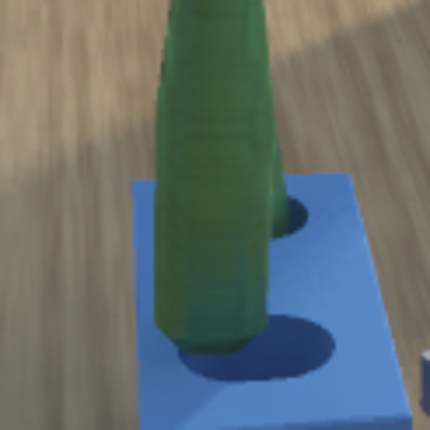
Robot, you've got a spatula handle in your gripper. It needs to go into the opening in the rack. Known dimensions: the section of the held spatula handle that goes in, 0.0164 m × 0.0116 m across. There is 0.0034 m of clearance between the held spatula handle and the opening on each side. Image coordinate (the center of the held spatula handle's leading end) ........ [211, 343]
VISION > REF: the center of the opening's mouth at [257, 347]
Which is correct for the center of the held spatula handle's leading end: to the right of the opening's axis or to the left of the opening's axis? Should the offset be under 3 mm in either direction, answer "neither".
Left

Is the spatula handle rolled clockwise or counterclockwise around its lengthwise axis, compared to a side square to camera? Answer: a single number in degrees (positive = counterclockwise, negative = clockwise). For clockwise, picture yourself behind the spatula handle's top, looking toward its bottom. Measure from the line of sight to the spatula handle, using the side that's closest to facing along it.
5

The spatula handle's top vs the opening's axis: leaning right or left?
Right

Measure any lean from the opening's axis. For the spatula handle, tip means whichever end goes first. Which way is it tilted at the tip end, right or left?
left

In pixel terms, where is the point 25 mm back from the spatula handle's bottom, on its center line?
[213, 195]

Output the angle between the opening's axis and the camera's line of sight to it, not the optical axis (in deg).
57

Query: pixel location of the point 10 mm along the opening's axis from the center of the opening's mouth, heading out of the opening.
[255, 291]

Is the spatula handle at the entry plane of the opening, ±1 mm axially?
Yes

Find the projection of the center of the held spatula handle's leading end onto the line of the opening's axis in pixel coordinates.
[257, 344]

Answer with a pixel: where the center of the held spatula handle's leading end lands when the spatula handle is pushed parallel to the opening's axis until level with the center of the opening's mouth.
[211, 346]

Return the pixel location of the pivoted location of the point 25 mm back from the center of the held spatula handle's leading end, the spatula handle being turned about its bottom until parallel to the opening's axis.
[203, 199]
